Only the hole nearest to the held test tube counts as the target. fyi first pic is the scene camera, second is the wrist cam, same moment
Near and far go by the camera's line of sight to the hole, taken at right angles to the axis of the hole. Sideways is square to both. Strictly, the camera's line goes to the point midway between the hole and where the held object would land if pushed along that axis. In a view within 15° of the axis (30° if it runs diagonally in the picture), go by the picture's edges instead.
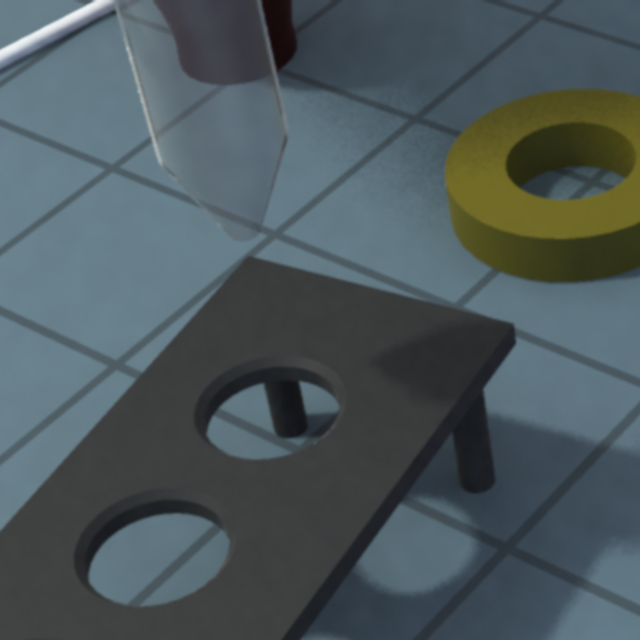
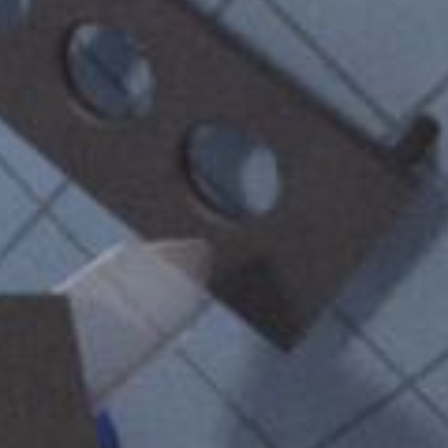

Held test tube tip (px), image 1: [244, 230]
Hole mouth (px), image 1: [270, 405]
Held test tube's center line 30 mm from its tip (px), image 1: [195, 31]
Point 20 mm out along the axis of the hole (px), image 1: [242, 284]
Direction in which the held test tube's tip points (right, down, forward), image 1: [0.09, 0.70, 0.71]
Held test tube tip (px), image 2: [203, 251]
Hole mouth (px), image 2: [226, 175]
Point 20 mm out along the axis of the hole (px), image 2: [162, 230]
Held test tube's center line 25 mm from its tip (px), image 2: [99, 332]
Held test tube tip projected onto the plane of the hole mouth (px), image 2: [270, 187]
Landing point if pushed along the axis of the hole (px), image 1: [274, 365]
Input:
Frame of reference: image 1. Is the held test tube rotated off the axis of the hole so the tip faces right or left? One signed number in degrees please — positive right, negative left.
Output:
1
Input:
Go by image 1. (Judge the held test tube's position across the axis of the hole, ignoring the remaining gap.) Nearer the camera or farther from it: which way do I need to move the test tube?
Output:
Nearer the camera.
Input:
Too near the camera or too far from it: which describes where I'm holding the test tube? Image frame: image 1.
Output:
Too far from it.
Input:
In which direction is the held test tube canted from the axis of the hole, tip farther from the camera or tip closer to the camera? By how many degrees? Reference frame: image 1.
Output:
Farther, 3 deg
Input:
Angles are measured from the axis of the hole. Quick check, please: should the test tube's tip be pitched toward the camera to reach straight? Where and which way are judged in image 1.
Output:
Yes
